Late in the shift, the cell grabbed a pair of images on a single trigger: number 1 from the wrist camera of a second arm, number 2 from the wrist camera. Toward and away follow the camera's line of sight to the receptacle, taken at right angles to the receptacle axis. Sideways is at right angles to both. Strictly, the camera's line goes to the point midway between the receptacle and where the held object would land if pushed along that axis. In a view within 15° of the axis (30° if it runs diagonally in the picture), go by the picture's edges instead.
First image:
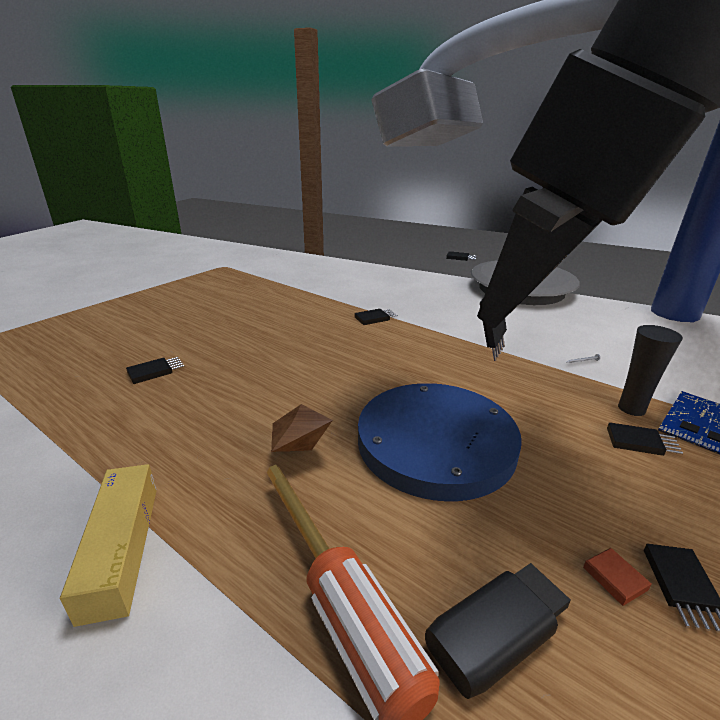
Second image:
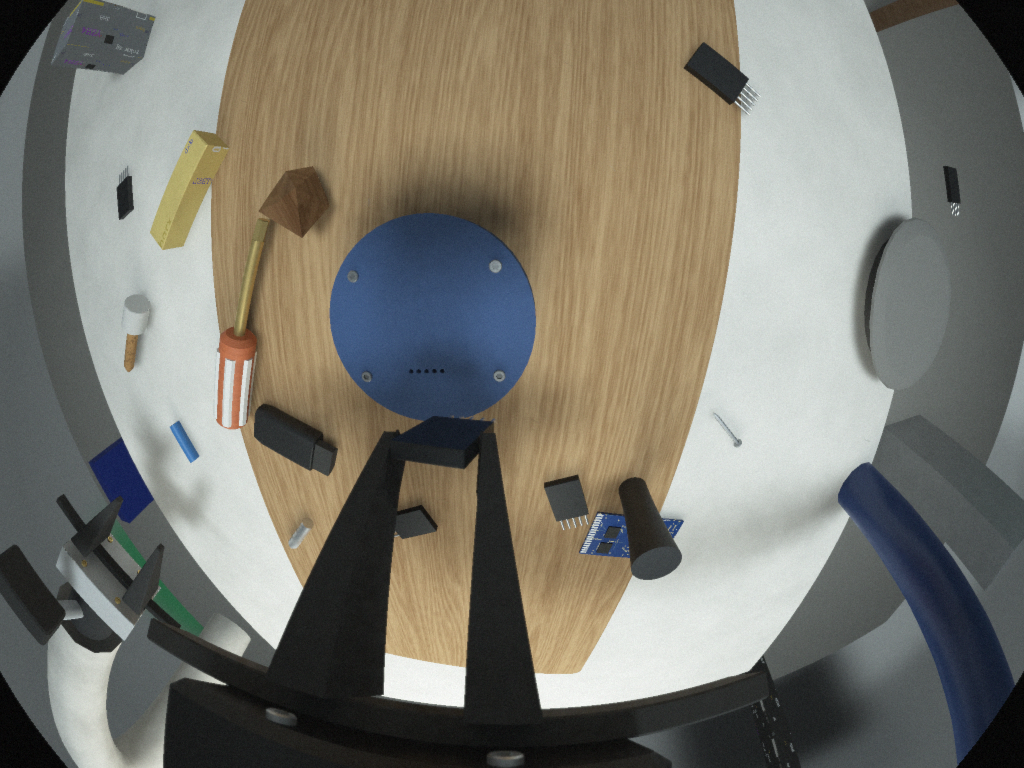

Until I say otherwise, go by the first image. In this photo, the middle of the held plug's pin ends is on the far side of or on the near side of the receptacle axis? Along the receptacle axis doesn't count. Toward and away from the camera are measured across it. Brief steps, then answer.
The first image: tip at (499, 353), receptacle at (472, 440)
The second image: tip at (472, 418), receptacle at (426, 371)
Let g be the gap along the axis, d the offset away from the first image's camera, and s the offset to the right in the first image
s ≈ 6.2 mm
In the first image it looks 48.4 mm out along the axis: 0.79 g + 0.61 d - 0.01 s = 48.4
In the second image it looks 3.3 mm out along the axis: 0.45 g - 0.72 d + 0.54 s = 3.3
Solving: g = 41.3 mm, d = 25.9 mm
Final answer: Far side
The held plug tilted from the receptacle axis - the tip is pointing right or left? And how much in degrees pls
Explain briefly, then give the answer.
Tip at (499, 353)
10 mm back along its center line: (497, 337)
If it were straight, that would be at (502, 336)
The difference has a component of 5.4 px left
At about 1.97 px/mm, that's 5.4 / 1.97 = 2.7 mm
Its tail end leans asin(2.7 / 10) = 16° that way, so its tip points right
Final answer: 16° right
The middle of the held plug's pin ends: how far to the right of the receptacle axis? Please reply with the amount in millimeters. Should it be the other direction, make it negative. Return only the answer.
6.2
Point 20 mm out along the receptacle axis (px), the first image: (477, 409)
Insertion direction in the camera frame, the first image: [-0.01, 0.87, 0.49]
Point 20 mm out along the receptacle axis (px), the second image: (412, 390)
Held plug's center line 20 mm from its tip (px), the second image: (449, 436)
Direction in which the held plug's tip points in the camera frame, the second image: [0.20, -0.14, 0.97]
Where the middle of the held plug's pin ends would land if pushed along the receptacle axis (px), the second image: (487, 371)
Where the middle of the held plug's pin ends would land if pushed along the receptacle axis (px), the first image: (488, 415)
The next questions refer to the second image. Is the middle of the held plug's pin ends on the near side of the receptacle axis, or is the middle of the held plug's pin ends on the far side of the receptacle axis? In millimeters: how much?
13.3 mm to the near side
